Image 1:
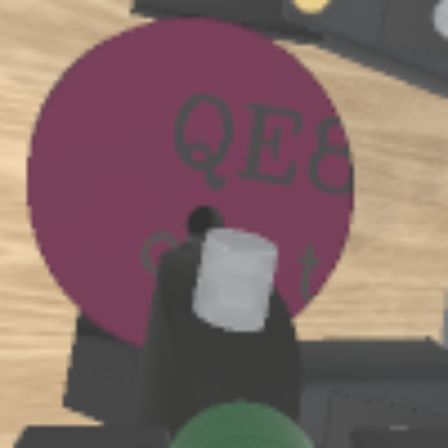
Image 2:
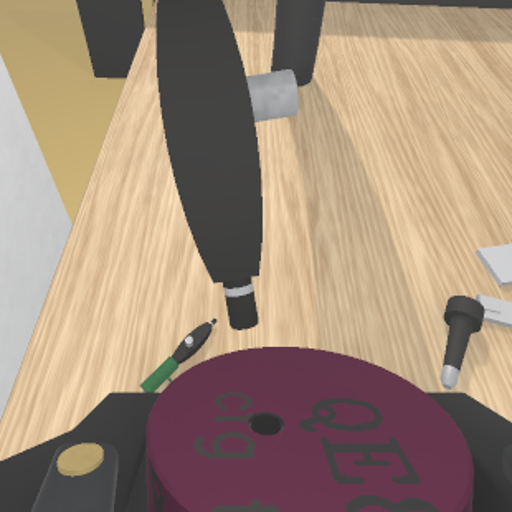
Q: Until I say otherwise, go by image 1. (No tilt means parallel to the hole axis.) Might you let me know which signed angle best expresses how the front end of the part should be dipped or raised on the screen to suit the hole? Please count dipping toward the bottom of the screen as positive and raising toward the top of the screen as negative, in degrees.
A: +9°
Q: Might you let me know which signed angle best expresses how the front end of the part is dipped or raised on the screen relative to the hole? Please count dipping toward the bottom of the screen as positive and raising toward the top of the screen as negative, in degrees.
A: -9°
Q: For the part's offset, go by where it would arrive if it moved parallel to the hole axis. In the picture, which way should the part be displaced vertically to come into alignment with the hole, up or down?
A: Up
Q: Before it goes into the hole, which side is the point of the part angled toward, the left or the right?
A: It's angled toward the right.
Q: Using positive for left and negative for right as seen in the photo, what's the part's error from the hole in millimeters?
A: +3.5 mm
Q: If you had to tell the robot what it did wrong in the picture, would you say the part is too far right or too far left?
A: I'd say it's too far left.
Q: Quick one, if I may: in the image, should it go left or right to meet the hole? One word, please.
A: right
